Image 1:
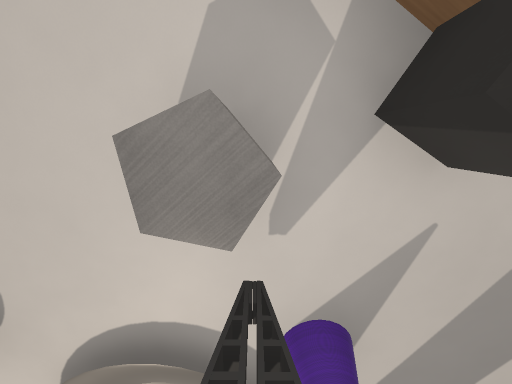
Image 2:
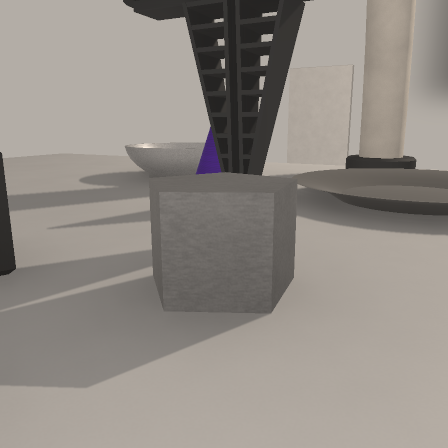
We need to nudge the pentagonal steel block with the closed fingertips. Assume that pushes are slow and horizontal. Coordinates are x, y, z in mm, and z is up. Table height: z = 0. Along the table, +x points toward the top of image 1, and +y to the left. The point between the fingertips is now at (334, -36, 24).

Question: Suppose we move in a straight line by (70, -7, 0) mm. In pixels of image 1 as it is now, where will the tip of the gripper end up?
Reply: (266, 171)

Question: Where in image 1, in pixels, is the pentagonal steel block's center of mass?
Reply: (209, 172)

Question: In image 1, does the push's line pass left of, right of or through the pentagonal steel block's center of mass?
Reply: Right of it

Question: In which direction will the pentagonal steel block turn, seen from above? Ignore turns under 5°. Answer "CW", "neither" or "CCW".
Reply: CCW

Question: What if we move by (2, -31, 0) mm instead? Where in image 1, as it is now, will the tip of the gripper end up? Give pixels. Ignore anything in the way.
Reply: (306, 288)
